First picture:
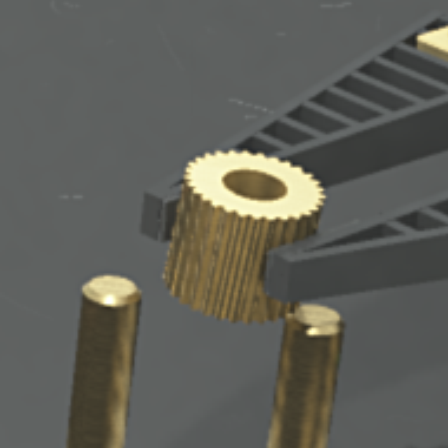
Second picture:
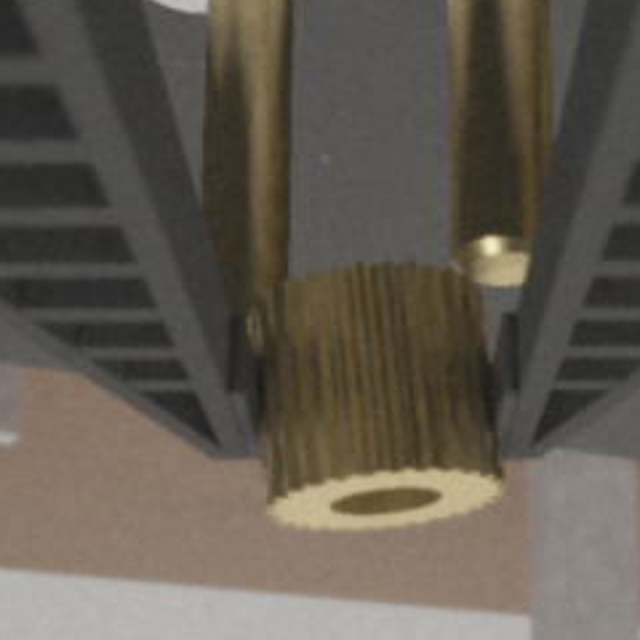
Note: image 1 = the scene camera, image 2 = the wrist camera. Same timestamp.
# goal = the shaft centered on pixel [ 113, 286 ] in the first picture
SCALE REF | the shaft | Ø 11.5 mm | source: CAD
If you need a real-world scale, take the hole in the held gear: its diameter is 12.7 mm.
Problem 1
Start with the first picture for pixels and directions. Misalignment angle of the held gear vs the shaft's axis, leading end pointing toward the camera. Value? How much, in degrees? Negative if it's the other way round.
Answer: -4
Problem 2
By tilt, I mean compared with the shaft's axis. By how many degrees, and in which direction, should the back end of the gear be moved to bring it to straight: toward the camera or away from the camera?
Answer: 4°, away from the camera
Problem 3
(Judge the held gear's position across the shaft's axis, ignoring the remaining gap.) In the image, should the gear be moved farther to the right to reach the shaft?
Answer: No
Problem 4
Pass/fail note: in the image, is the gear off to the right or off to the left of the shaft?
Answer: Off to the right
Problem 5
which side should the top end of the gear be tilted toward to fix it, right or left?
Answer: left
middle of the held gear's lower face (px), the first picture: (232, 288)
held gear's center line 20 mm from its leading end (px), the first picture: (251, 198)
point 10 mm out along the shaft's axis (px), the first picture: (118, 239)
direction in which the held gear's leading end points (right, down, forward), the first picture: [-0.09, 0.85, 0.52]
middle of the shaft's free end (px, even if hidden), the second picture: (242, 343)
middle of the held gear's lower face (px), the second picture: (365, 306)
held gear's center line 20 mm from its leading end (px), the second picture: (383, 475)
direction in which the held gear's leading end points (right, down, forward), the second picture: [-0.10, -0.97, 0.23]
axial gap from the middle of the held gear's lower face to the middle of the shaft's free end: 2 mm
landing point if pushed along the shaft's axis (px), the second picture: (365, 294)
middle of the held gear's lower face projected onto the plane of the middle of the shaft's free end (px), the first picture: (231, 295)
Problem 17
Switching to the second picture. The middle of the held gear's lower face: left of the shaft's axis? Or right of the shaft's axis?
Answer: right
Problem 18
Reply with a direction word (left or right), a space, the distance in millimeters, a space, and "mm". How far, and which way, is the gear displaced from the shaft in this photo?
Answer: right 15 mm
